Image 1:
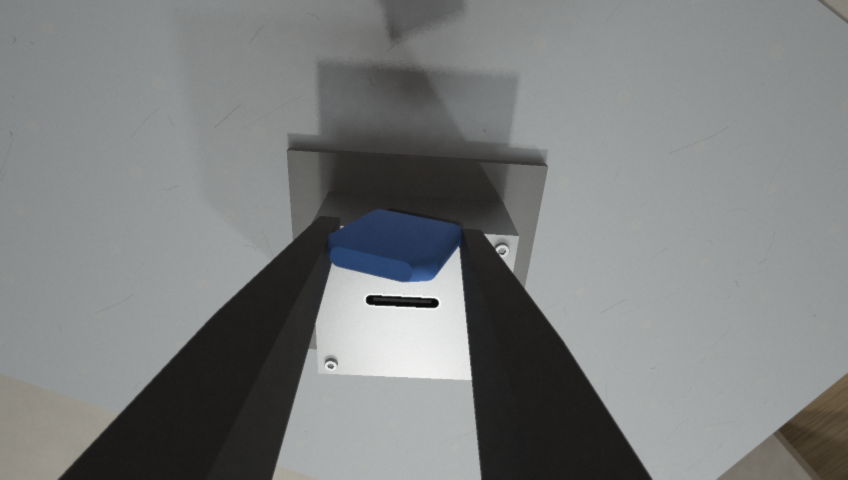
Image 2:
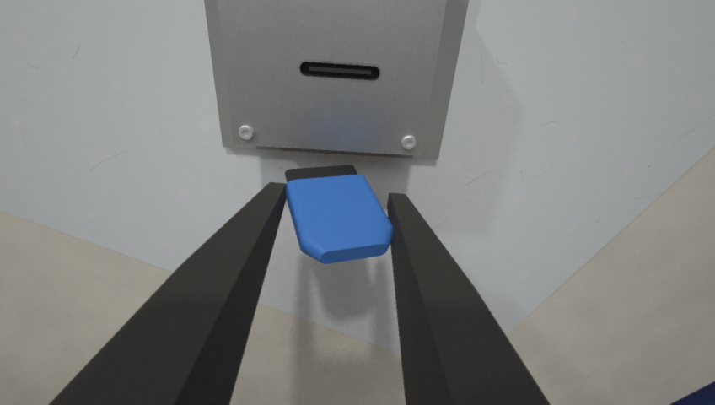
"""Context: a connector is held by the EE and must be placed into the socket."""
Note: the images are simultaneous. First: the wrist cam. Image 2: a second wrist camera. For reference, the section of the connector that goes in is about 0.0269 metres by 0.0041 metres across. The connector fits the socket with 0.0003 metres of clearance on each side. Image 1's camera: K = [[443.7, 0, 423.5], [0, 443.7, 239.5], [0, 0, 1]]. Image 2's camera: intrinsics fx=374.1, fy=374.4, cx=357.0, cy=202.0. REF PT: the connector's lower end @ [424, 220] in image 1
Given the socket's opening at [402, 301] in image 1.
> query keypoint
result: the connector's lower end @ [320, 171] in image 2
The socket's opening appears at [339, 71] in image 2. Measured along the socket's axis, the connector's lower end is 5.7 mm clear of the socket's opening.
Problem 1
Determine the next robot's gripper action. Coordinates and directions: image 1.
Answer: Tilt the connector's back end 18° right and 9° away from the camera, pivoting on its tip. Twist it 2° counterclockwise, as seen from its back end. Move the connector 6.8 mm left and 35.5 mm away from the camera. Then guide it straight in.
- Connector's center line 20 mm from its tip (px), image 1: [403, 237]
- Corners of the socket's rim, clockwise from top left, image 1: [366, 294], [439, 298], [438, 308], [365, 305]
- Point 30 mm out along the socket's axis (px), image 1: [399, 355]
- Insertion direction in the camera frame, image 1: [-0.01, -0.44, 0.90]
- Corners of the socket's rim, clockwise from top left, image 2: [300, 61], [379, 66], [378, 80], [300, 75]
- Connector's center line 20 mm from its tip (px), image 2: [334, 203]
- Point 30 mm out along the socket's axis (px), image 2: [335, 94]
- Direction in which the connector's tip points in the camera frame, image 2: [-0.30, -0.61, 0.73]
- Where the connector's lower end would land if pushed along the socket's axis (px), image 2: [321, 164]
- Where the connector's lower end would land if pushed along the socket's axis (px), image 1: [424, 213]
